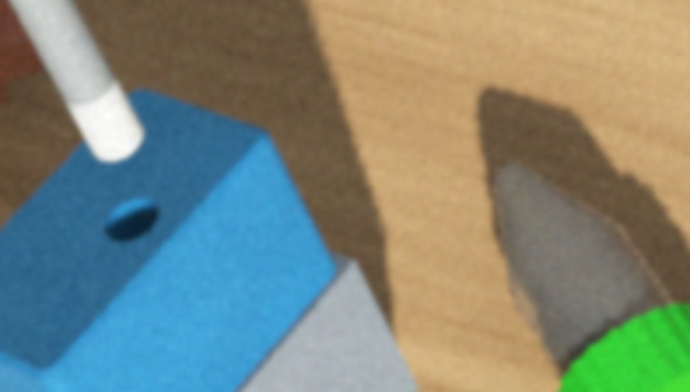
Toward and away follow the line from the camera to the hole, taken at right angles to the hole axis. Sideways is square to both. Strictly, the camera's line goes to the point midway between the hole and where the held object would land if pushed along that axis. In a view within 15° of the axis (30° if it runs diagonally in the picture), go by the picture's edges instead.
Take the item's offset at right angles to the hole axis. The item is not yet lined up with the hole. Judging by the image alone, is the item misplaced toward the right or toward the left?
Toward the right
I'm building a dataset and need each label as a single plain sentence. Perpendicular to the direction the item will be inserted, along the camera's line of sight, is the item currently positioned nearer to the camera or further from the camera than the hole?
It is positioned further from the camera.
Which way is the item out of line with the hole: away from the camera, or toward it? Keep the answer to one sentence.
It is out of line away from the camera.
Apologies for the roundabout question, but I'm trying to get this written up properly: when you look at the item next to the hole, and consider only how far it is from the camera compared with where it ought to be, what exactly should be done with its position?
Move it closer to the camera
